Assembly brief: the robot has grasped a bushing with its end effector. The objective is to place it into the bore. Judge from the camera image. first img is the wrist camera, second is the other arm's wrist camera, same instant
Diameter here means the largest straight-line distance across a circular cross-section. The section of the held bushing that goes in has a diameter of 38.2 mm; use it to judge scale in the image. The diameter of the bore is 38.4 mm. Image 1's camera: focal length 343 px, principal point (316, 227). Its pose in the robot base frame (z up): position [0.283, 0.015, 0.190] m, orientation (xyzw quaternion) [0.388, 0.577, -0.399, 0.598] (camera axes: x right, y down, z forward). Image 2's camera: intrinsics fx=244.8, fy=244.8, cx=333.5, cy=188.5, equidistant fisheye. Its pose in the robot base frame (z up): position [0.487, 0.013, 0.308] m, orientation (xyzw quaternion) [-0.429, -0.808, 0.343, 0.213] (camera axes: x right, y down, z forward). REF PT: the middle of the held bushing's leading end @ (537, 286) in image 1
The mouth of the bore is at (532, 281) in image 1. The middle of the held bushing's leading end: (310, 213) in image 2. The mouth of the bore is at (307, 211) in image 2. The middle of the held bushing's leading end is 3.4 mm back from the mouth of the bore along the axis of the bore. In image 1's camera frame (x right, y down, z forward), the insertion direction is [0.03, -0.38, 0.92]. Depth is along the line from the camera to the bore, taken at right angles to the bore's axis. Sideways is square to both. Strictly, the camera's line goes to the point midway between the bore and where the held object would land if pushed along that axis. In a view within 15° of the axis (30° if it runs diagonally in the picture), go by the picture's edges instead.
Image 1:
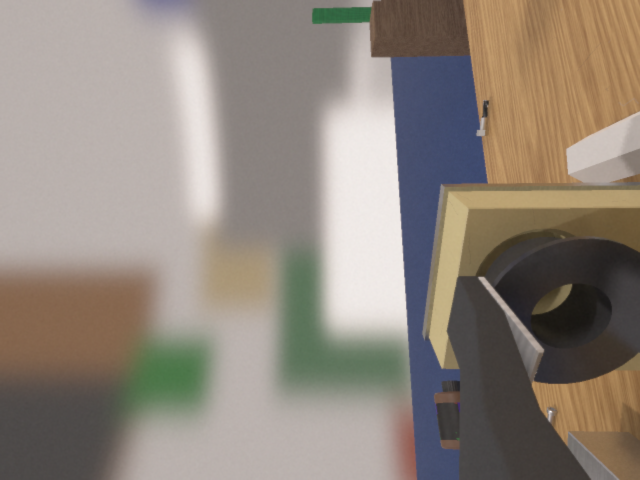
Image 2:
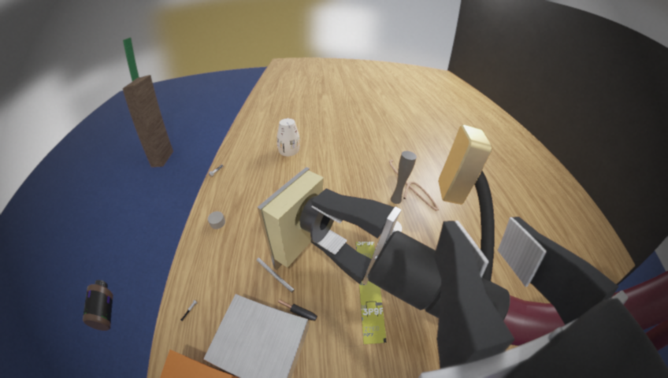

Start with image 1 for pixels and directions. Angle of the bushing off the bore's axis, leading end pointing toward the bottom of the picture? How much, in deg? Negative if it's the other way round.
+1

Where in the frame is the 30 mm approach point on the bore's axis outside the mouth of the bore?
(589, 336)

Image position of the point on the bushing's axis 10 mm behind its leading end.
(553, 301)

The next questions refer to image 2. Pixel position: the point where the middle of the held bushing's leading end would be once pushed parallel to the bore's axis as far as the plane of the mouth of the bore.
(307, 211)

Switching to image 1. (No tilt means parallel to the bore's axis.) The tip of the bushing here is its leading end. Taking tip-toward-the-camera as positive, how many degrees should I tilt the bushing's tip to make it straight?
4 degrees

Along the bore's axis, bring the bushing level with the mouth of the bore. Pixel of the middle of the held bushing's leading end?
(532, 281)

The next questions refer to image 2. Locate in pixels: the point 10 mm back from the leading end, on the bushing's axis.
(318, 216)

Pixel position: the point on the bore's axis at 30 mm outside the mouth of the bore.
(331, 224)

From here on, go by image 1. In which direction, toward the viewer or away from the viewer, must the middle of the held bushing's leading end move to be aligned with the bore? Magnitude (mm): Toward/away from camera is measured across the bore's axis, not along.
0 mm
